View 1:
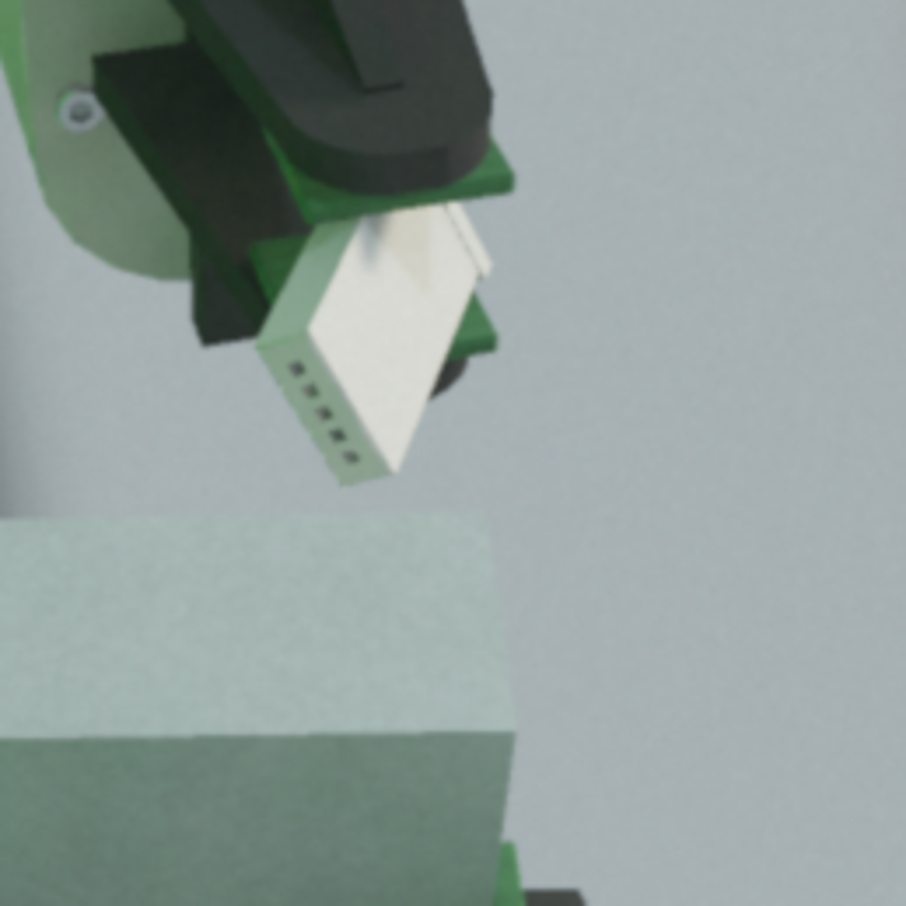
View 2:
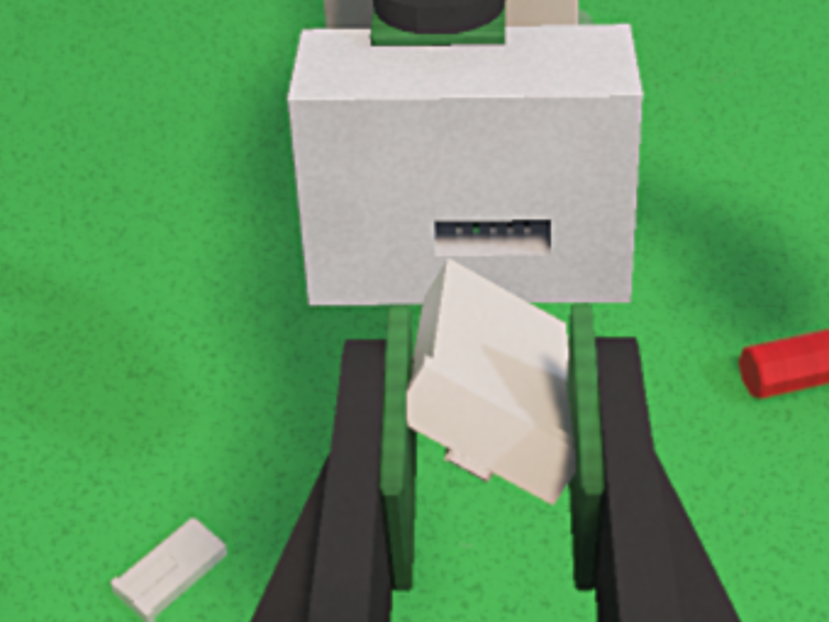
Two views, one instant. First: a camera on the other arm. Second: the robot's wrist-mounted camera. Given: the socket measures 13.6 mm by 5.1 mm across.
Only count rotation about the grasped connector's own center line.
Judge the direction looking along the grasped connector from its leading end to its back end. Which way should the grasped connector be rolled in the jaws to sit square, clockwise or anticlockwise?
Clockwise
